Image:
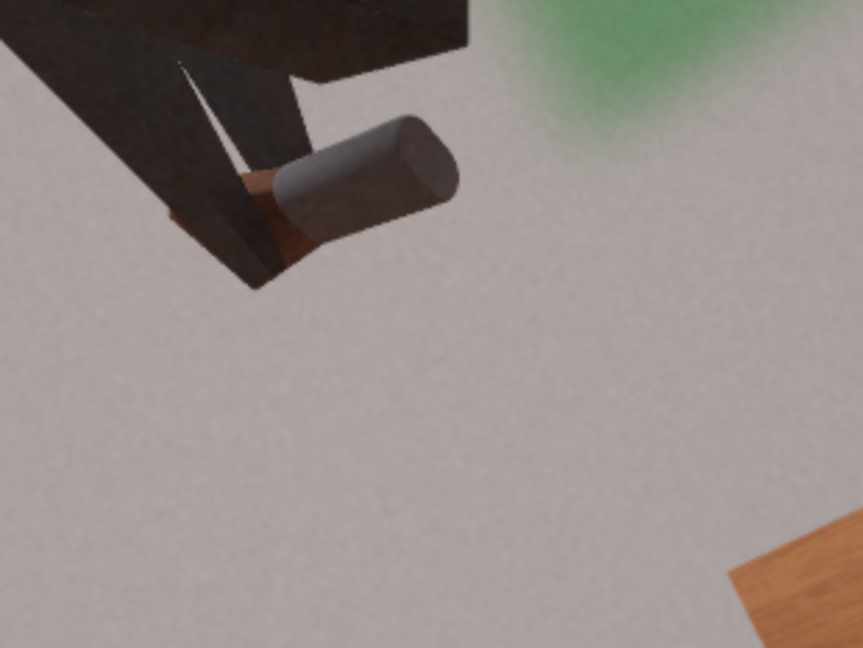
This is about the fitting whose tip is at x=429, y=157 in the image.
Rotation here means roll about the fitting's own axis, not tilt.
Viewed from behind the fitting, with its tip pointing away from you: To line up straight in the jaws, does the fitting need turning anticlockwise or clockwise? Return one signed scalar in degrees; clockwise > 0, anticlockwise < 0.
-22.3
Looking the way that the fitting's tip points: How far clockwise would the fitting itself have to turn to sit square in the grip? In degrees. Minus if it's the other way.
-22.3
